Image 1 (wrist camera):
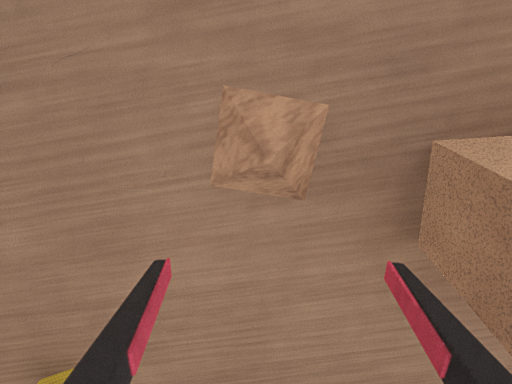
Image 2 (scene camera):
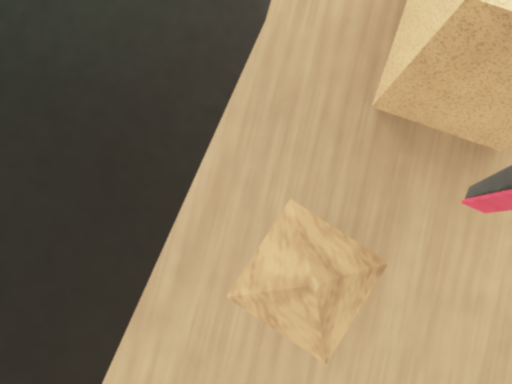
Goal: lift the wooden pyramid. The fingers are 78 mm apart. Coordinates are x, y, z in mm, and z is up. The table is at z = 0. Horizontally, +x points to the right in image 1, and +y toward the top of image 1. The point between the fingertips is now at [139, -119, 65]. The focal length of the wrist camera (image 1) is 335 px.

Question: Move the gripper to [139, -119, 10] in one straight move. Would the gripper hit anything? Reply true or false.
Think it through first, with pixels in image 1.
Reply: Path of the gripper's tip: [278, 268] to [271, 204]
Height above the table: 65 mm to 10 mm
Nothing is in the way.
Answer: false
